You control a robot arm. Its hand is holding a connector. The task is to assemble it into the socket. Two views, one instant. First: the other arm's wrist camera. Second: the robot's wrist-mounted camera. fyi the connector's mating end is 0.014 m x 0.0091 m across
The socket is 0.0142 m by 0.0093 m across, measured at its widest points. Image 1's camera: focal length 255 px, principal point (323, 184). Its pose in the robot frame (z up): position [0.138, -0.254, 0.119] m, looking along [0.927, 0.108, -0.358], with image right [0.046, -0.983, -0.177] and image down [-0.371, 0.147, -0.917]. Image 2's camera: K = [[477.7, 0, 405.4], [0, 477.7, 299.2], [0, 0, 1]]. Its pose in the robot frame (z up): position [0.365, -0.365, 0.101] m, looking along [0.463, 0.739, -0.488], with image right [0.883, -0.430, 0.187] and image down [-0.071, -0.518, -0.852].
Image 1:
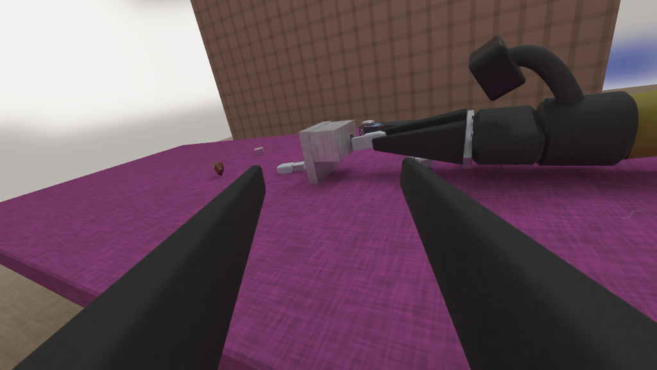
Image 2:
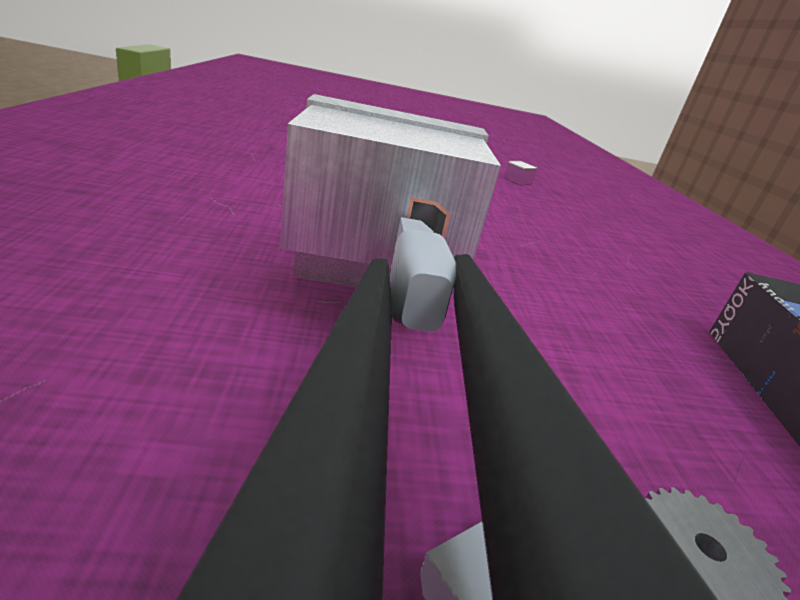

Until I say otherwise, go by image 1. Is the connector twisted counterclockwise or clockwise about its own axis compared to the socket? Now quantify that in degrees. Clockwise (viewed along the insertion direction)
1° clockwise
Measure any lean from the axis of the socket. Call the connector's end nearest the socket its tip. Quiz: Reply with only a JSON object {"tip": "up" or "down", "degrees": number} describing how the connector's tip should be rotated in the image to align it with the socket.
{"tip": "up", "degrees": 7}
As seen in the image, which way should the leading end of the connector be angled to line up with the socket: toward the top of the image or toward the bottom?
top
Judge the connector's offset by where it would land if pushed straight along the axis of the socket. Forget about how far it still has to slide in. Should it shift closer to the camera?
No
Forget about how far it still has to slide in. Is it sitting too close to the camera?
Yes
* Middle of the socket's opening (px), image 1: (352, 139)
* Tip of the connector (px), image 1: (353, 144)
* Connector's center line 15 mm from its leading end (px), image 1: (365, 141)
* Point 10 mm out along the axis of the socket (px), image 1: (360, 139)
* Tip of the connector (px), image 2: (412, 245)
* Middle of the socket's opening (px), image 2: (425, 229)
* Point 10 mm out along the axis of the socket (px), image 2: (426, 244)
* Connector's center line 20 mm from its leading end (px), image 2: (418, 271)
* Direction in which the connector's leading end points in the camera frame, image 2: [-0.06, -0.41, 0.91]
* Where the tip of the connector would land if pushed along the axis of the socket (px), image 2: (412, 242)
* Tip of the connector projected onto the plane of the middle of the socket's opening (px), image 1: (351, 144)
